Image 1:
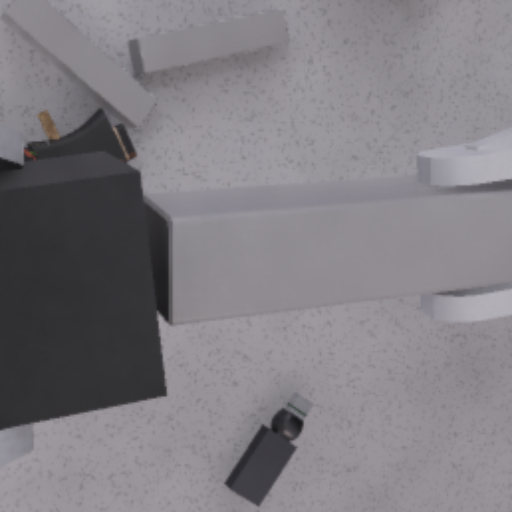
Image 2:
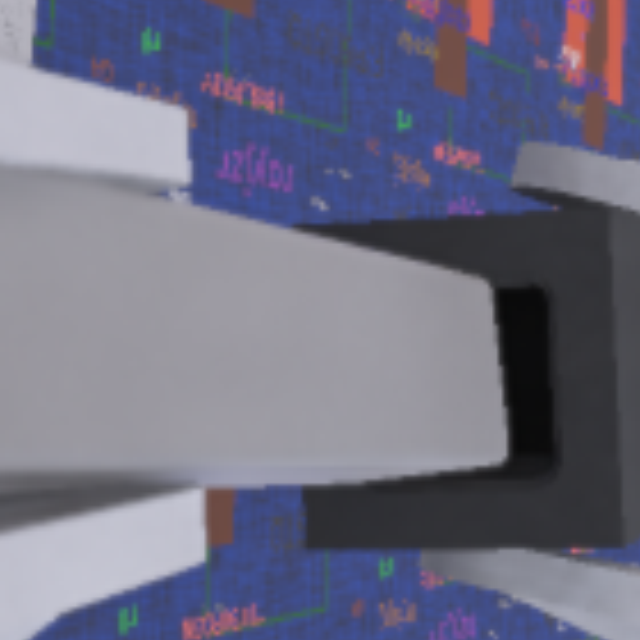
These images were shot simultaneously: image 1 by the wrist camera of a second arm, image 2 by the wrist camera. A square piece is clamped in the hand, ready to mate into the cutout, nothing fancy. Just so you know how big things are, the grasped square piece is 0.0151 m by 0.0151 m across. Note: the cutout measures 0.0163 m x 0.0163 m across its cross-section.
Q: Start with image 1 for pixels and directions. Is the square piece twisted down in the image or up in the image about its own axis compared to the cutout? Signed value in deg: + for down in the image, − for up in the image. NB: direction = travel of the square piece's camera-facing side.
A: 6
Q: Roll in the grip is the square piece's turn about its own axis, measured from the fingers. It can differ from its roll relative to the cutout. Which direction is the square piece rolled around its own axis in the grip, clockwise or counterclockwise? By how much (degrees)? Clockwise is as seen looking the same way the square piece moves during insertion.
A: Counterclockwise, 6 degrees
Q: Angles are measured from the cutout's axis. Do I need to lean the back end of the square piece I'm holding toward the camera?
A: Yes.
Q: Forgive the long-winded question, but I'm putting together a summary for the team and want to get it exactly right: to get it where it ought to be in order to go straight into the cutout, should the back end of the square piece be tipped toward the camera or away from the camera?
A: Toward
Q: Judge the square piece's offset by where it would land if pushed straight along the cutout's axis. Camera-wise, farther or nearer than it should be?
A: Farther
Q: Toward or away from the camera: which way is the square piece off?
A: Away from the camera
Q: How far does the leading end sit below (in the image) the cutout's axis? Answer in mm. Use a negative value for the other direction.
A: 0
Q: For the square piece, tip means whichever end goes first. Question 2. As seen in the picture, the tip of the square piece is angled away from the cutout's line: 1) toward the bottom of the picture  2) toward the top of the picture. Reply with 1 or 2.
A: 2
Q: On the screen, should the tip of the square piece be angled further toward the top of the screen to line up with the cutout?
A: No
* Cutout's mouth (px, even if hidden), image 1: (132, 262)
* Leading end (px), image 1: (153, 258)
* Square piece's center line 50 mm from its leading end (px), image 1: (458, 228)
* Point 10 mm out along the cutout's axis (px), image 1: (204, 250)
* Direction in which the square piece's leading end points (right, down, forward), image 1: [-0.95, 0.10, -0.31]
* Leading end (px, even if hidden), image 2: (415, 380)
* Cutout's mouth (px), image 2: (453, 383)
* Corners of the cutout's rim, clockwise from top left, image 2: (356, 289), (544, 279), (553, 479), (364, 483)
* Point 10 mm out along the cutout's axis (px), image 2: (414, 388)
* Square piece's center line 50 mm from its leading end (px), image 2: (58, 346)
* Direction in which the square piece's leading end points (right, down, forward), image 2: [0.32, 0.07, 0.94]
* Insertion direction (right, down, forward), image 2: [0.25, -0.01, 0.97]
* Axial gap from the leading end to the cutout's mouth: 3 mm
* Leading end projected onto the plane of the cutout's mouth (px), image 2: (427, 379)
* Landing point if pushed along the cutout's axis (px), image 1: (130, 261)
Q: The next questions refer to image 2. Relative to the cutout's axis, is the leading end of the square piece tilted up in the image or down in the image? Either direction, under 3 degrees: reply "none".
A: Down
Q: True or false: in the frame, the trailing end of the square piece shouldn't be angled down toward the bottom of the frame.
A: False
